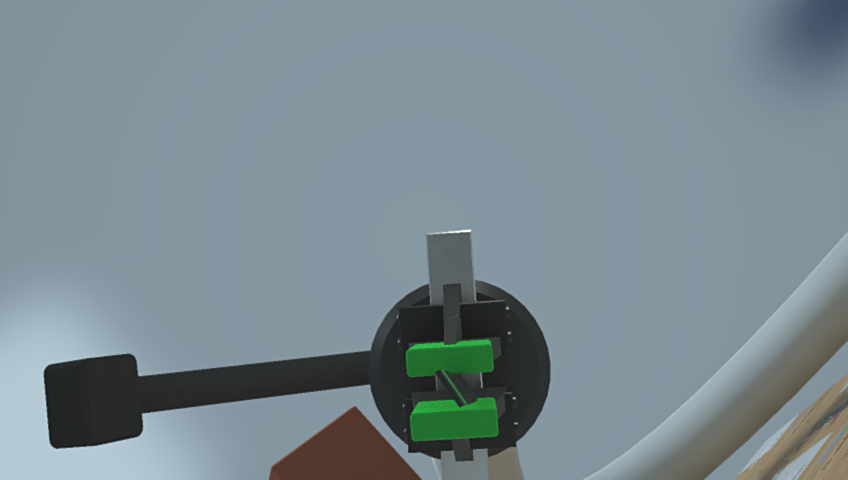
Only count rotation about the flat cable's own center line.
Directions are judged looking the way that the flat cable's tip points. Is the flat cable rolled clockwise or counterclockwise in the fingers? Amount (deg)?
Clockwise, 32 degrees
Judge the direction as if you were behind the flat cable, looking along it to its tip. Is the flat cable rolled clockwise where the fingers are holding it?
Yes
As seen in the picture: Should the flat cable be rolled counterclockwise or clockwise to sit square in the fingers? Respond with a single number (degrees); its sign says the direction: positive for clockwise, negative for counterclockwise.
32
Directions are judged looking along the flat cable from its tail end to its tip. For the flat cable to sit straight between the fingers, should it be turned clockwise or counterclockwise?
Counterclockwise
